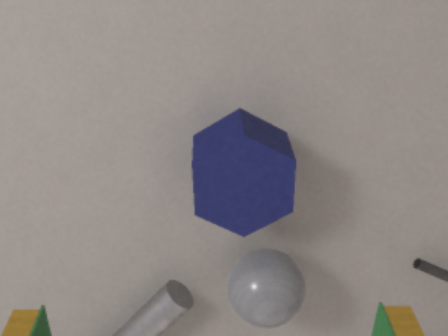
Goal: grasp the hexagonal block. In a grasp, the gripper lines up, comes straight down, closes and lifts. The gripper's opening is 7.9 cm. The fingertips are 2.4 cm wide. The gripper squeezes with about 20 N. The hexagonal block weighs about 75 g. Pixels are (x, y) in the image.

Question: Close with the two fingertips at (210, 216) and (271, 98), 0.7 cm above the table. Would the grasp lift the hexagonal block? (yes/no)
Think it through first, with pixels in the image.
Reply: Way in: clear.
The fingers overlap it by 2.9 cm from their tips.
Width at the pads: 5.3 cm
Once gripped, the pads press on it head-on.
Weight: about 75 g
Center of mass: (241, 172), 0.1 cm horizontally from the middle of where it's gripped
The pads can hold that.
Answer: yes
